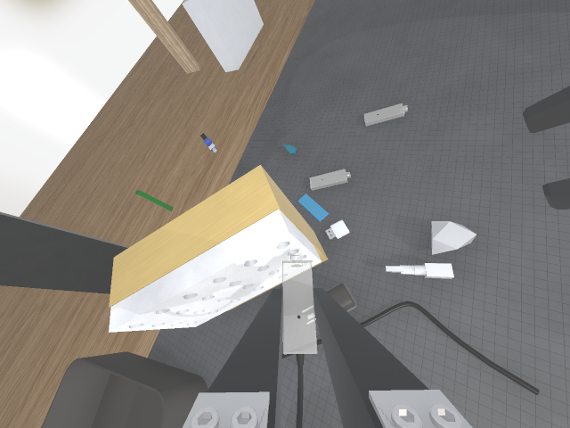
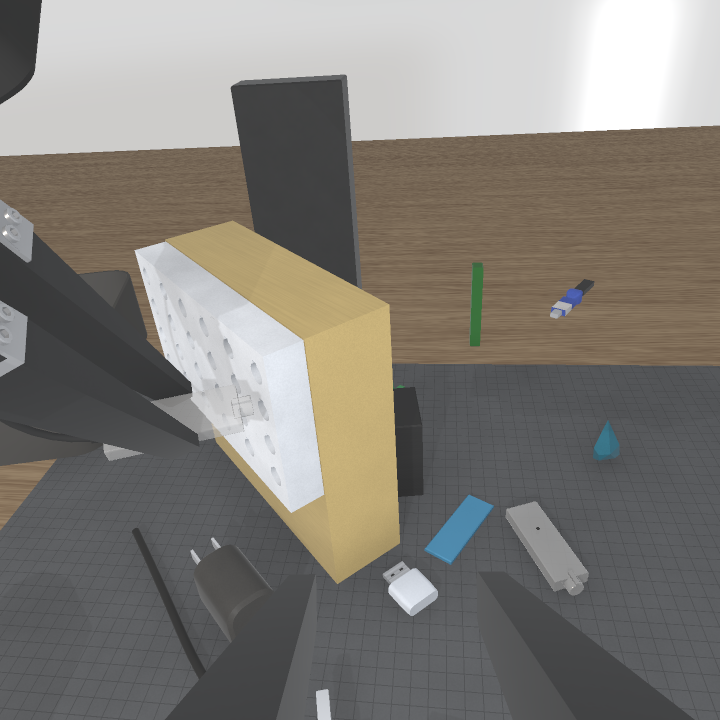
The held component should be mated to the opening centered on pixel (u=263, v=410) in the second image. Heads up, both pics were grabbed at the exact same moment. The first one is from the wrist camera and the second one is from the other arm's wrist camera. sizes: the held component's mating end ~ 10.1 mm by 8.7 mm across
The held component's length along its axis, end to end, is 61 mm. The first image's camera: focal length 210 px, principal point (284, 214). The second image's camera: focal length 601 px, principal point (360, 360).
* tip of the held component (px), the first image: (296, 254)
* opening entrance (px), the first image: (293, 252)
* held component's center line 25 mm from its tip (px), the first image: (297, 290)
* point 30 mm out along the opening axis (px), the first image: (308, 289)
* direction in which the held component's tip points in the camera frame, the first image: [-0.01, -0.90, 0.43]
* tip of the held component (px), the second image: (252, 404)
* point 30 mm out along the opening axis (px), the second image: (201, 439)
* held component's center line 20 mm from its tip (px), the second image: (205, 414)
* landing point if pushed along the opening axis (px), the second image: (264, 399)
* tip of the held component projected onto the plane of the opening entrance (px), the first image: (293, 247)
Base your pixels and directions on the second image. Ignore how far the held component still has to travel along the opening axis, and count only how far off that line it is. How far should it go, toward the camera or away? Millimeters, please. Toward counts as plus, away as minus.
-7.8 mm
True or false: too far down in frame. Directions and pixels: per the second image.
False
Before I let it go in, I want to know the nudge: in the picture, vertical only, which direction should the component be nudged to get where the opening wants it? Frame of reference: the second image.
Down
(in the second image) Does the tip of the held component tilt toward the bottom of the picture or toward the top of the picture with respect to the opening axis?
down
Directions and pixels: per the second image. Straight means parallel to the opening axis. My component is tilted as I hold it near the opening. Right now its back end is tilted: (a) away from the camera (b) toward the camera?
a
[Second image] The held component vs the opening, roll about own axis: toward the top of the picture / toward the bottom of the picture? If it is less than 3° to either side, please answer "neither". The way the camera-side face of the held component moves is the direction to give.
down
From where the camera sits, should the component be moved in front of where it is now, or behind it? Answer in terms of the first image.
behind
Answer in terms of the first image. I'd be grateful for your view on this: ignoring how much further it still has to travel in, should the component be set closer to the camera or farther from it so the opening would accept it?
farther
